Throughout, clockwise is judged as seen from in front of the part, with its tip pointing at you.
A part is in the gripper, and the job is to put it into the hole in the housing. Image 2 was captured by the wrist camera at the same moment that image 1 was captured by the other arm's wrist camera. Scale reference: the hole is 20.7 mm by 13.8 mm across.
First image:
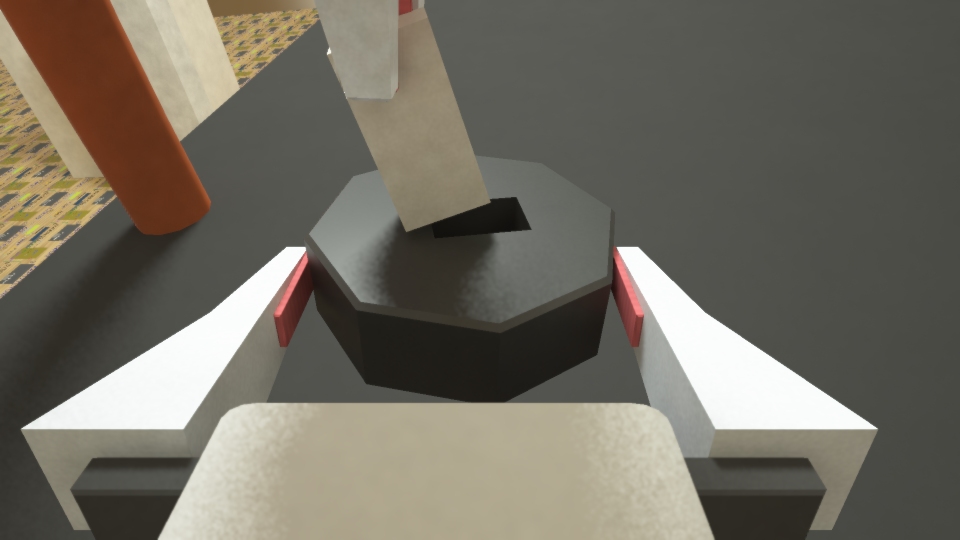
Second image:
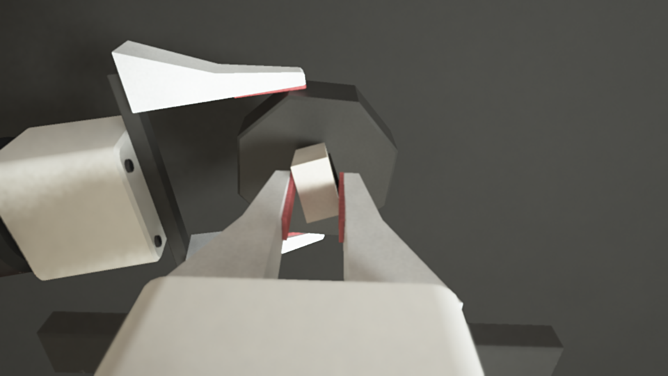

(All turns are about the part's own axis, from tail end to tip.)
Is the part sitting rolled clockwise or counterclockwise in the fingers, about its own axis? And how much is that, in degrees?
Clockwise, 16°
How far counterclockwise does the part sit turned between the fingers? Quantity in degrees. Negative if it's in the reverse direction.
-16
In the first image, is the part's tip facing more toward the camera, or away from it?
Away
